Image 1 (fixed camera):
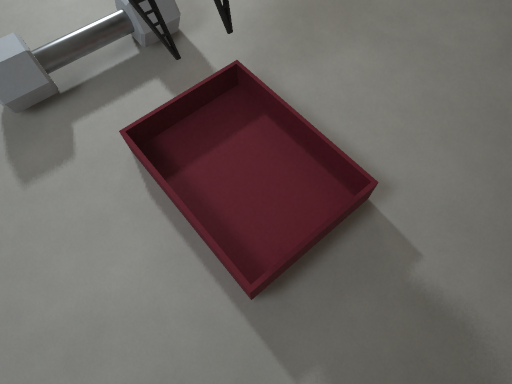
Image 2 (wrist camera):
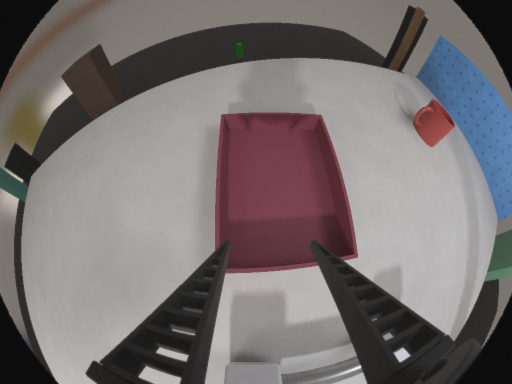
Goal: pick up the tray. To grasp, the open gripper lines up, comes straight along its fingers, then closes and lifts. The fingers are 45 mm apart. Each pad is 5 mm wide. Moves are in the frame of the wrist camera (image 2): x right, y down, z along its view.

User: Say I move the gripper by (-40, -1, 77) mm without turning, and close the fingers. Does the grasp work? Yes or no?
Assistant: Yes
